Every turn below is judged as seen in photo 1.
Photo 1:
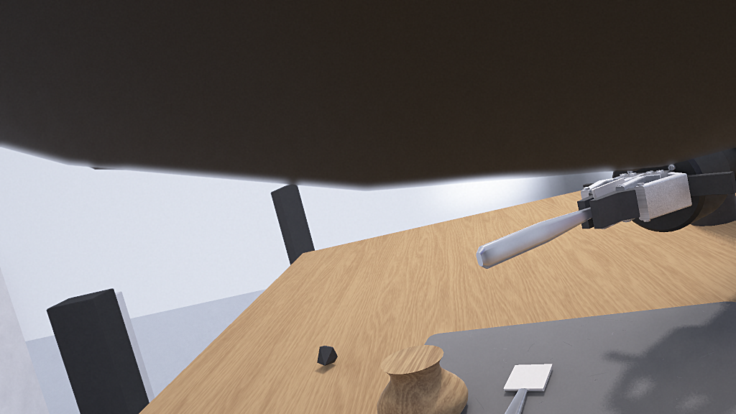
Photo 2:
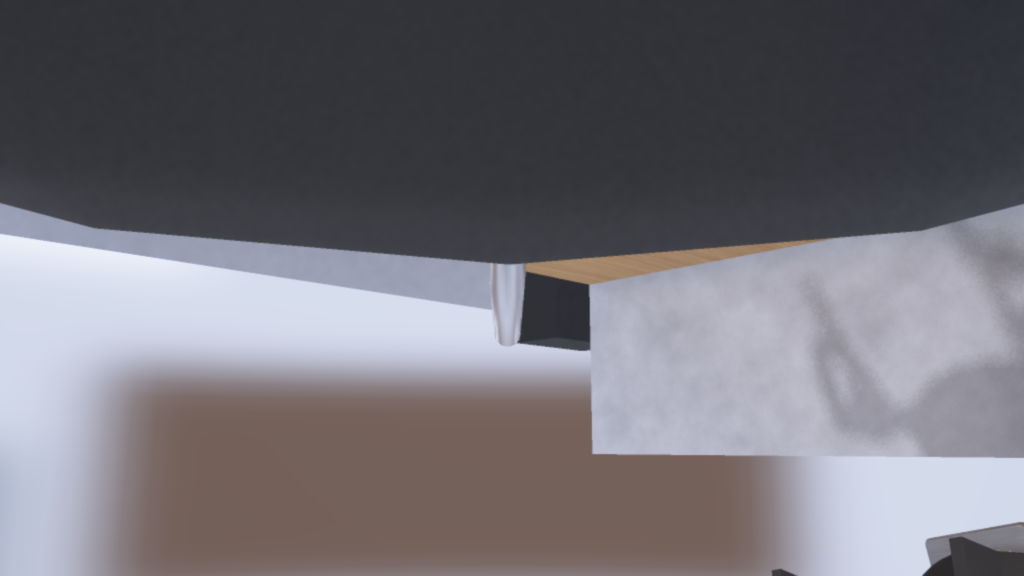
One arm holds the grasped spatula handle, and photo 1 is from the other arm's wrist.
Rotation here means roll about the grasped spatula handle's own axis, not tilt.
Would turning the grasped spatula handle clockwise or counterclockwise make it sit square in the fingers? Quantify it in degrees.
Clockwise, 5°
